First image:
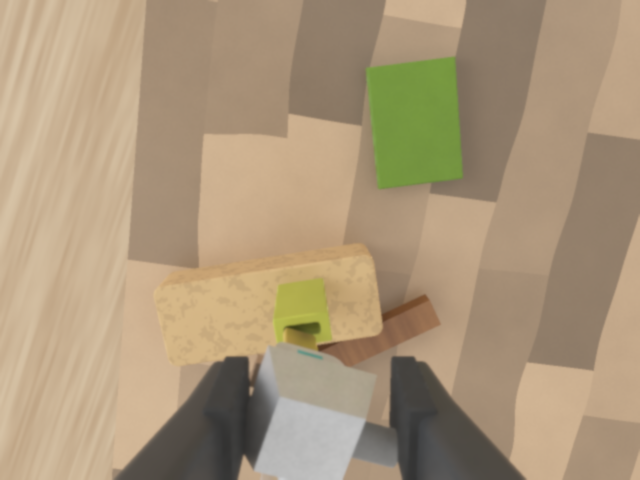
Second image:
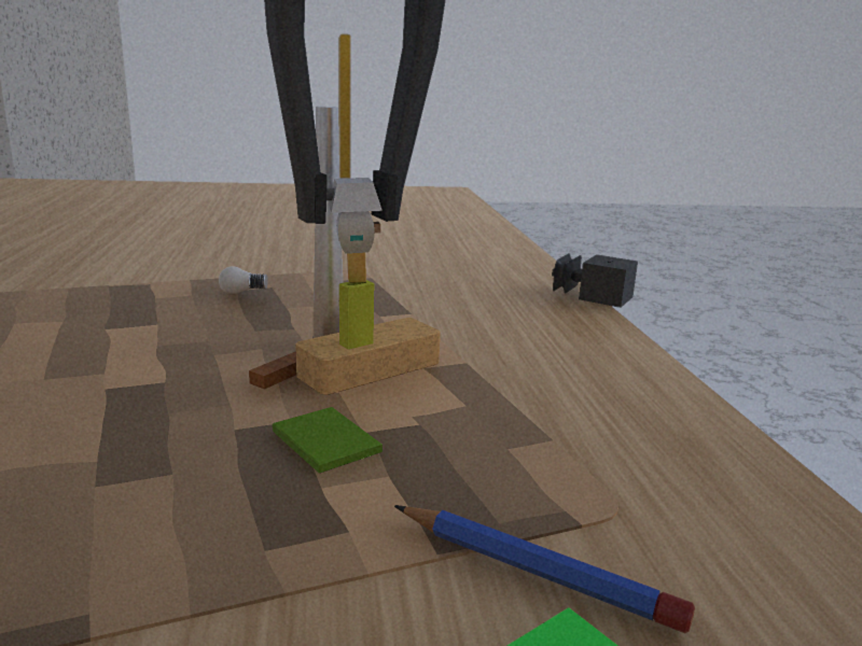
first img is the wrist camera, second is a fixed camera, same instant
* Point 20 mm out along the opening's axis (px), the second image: (356, 247)
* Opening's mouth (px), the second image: (356, 283)
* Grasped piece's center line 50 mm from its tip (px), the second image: (353, 189)
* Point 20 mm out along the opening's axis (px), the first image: (302, 359)
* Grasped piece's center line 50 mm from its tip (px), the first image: (308, 431)
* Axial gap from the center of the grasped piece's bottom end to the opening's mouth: 0 mm
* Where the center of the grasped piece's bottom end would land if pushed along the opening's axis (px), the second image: (357, 282)
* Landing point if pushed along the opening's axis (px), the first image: (299, 334)
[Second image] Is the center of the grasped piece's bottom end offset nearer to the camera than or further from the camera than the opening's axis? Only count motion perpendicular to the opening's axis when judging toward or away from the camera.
Further
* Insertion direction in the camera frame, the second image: [-0.04, 0.94, 0.33]
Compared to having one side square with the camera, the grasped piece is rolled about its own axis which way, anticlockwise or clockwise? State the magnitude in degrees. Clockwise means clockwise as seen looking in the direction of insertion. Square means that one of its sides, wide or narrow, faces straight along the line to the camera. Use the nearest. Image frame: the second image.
Unclear from this view: somewhere between 10.0 degrees clockwise and 18.0 degrees anticlockwise. A closer look or another angle would help.
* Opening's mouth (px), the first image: (302, 330)
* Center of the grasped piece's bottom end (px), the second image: (357, 281)
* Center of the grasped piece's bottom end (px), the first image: (299, 335)
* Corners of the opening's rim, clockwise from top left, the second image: (345, 283), (363, 280), (367, 282), (349, 285)
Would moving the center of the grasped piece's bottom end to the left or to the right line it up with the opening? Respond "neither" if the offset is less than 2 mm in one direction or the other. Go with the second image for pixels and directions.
neither
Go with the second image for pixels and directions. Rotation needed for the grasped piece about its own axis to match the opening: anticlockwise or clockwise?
Anticlockwise
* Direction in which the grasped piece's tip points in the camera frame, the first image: [-0.08, -0.23, 0.97]
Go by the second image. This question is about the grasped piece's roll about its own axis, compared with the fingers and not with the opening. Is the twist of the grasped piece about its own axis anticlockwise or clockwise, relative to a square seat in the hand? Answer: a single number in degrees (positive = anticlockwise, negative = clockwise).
-18.7
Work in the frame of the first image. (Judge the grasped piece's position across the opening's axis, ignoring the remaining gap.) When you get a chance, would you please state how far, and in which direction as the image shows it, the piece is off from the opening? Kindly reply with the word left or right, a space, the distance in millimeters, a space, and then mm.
left 1 mm
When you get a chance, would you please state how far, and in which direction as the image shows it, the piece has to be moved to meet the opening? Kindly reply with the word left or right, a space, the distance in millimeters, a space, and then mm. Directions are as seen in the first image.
right 1 mm
